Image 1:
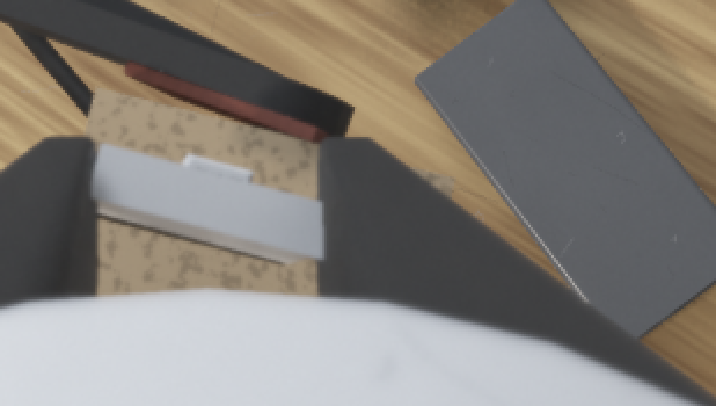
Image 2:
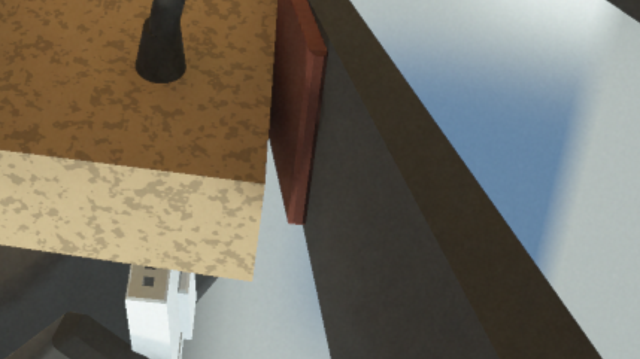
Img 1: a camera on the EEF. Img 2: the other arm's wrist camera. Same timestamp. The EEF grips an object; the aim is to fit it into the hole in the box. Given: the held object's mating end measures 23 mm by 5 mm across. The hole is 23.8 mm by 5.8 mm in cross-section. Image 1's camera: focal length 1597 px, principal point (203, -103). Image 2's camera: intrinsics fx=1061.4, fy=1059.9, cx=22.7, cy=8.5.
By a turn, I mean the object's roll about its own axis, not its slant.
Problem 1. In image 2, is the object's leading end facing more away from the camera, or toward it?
Toward
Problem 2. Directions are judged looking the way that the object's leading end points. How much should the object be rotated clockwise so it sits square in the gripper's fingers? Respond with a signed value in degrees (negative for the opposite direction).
-14
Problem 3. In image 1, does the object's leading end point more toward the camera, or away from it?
Away
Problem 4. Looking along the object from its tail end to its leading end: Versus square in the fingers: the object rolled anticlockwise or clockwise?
Clockwise
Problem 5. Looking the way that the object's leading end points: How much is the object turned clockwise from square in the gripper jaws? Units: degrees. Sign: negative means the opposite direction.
14
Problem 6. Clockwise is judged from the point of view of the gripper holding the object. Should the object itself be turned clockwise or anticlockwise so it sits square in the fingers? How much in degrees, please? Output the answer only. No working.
14° anticlockwise
